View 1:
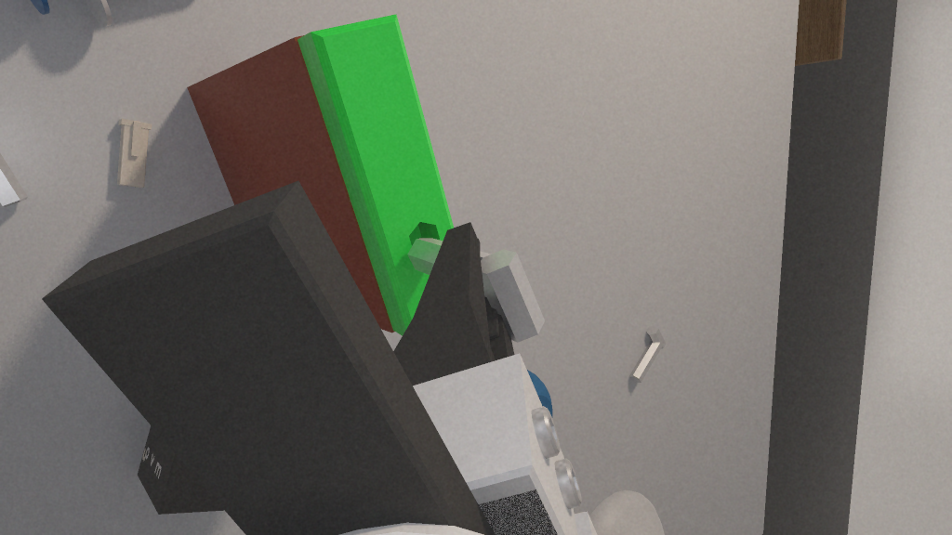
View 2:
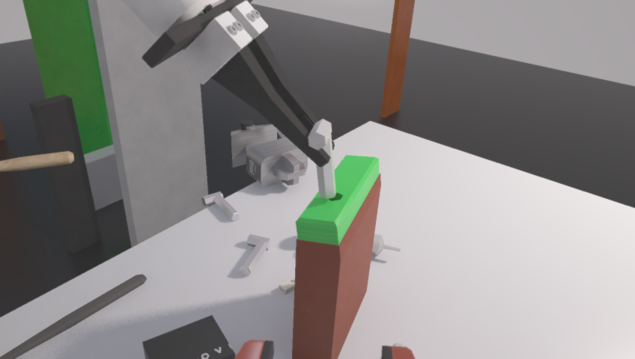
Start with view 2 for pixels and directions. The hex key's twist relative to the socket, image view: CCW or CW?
CCW
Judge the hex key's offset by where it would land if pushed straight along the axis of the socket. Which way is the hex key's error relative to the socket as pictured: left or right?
Left
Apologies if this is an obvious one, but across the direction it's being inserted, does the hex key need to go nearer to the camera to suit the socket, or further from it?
further
